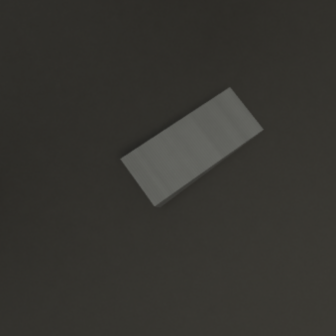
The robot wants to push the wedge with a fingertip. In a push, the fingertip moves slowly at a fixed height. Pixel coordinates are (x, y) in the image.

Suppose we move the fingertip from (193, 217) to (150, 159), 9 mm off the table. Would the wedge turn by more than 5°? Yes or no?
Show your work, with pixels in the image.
In the image, it goes mostly up.
The center of mass is at (181, 154).
The push's line passes left of the center of mass.
Pushing up, left of the center of mass, turns it clockwise.
Answer: Yes
